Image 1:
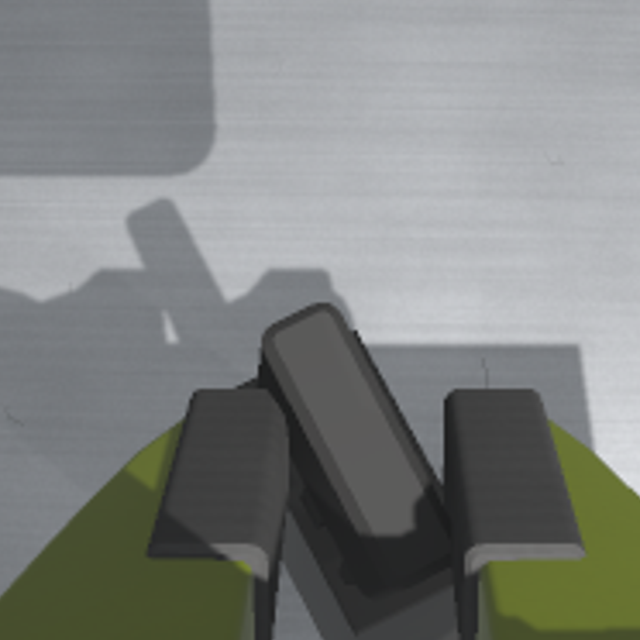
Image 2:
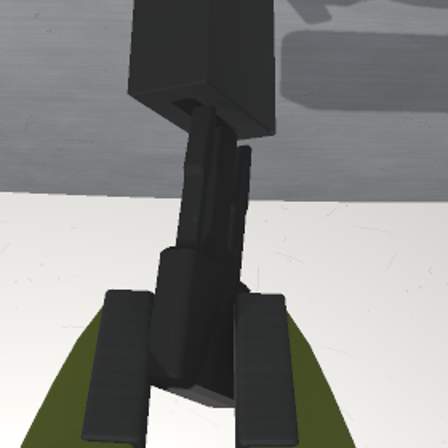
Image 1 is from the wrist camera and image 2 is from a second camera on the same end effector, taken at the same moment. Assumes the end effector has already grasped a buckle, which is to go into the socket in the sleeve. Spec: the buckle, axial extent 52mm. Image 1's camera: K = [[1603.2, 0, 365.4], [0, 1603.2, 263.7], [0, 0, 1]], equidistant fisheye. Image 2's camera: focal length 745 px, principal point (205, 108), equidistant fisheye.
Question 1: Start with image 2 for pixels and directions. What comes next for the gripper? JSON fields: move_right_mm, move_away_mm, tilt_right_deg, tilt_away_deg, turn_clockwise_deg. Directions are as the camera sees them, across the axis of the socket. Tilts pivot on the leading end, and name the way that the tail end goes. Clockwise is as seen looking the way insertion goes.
{"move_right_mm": -3.5, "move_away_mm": 4.5, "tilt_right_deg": 5, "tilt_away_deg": 10, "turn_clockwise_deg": 1}
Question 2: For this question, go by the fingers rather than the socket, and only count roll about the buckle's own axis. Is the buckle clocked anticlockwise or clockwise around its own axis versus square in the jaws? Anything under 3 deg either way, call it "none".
anticlockwise
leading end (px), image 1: (324, 505)
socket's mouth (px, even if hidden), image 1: (355, 477)
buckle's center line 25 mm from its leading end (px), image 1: (339, 480)
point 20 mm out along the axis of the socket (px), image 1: (354, 423)
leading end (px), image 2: (223, 129)
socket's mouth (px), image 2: (206, 117)
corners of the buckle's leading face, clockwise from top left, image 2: (192, 107), (212, 104), (252, 149), (233, 151)
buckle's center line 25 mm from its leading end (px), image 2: (210, 249)
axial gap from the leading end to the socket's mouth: 4 mm
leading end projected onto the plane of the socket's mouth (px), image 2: (224, 109)
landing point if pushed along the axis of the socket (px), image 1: (325, 515)
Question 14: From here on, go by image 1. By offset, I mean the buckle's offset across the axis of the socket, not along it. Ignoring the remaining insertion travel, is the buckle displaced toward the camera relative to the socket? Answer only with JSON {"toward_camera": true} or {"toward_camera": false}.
{"toward_camera": true}
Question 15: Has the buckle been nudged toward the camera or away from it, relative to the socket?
Toward it
